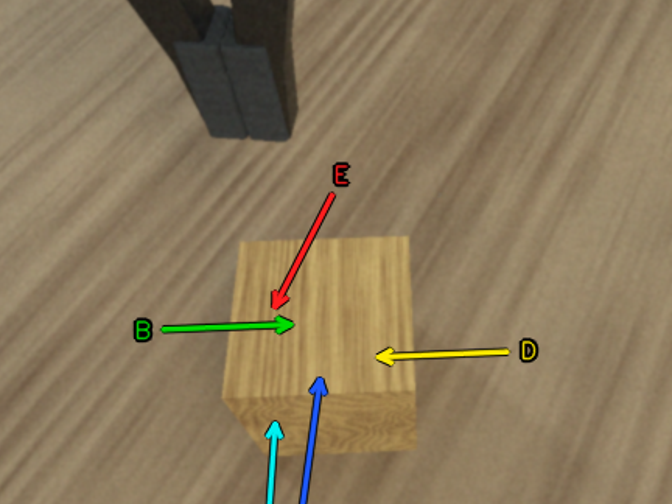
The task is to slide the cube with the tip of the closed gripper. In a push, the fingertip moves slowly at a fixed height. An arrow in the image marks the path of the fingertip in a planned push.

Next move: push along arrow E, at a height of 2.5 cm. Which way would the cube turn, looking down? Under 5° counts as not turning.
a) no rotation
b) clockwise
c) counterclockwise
c
